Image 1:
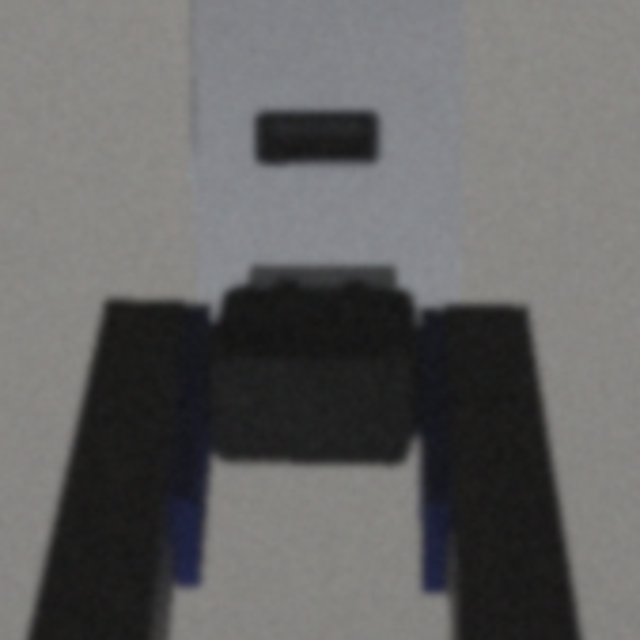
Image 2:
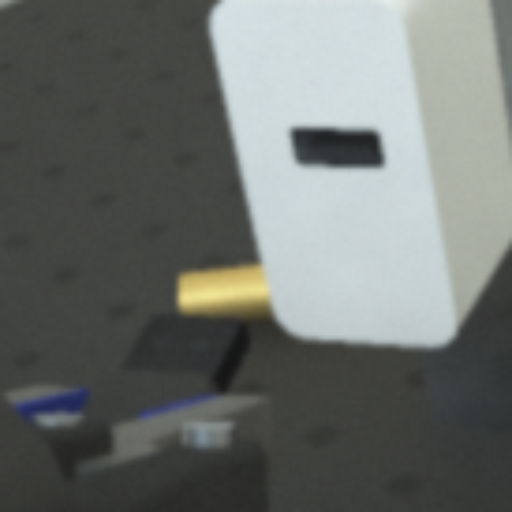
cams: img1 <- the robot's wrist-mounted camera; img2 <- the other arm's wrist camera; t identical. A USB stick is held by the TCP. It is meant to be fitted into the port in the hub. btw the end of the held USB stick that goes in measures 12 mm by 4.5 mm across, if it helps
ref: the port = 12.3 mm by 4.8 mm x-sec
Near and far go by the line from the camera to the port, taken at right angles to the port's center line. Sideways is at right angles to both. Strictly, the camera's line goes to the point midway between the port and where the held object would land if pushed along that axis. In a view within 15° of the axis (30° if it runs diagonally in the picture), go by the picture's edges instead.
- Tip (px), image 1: (323, 291)
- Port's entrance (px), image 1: (316, 138)
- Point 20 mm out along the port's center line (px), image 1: (322, 200)
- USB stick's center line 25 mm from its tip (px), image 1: (312, 391)
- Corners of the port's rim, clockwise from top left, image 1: (258, 116), (374, 116), (374, 159), (258, 159)
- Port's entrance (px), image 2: (337, 147)
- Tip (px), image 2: (202, 328)
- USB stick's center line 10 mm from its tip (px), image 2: (172, 383)
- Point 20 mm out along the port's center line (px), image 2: (277, 221)
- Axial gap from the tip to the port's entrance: 44.1 mm
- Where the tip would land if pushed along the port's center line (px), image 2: (342, 151)
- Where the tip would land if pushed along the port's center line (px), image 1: (310, 132)
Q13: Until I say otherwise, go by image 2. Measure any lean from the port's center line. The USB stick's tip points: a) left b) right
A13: a
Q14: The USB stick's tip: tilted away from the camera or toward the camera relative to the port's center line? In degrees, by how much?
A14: Toward, 2.4°
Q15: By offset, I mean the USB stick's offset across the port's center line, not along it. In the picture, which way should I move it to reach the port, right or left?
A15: left
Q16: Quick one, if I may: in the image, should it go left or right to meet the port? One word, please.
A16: left
